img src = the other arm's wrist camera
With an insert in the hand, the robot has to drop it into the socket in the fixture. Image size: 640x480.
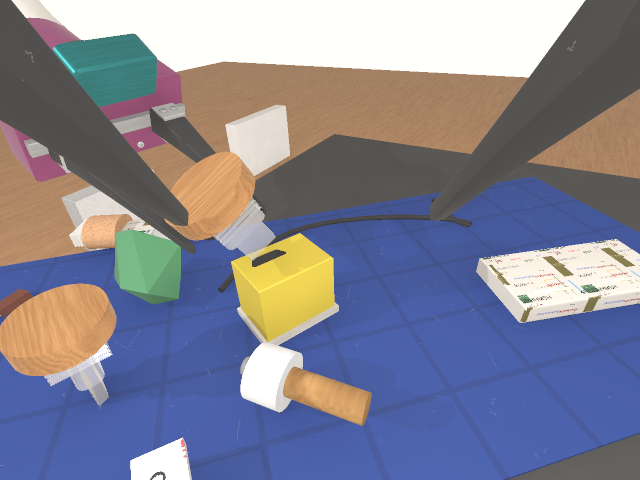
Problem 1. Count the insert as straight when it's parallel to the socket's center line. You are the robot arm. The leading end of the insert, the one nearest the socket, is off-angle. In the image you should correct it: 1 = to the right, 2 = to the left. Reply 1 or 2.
2

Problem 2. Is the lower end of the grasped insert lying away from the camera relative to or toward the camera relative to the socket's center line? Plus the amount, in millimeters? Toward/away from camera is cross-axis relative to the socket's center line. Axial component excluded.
4.9 mm away

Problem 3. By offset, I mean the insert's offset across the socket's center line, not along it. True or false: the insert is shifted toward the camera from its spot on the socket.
False

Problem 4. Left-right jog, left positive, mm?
-2.3 mm

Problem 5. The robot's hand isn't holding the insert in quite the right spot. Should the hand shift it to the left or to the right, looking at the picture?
It should shift it to the right.

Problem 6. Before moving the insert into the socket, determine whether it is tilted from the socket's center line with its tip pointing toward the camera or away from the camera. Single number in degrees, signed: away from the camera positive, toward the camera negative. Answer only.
14.9

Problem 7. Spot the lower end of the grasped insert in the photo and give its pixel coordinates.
[262, 246]

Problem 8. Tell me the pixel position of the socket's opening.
[267, 257]

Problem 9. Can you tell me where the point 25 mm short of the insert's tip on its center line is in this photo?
[240, 225]

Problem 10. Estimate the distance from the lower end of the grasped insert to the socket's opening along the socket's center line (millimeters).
5.5

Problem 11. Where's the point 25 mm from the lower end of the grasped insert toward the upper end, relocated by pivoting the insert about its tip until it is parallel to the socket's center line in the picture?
[257, 214]

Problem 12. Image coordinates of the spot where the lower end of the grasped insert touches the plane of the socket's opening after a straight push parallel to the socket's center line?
[263, 253]

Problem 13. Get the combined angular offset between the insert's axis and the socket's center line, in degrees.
29.6
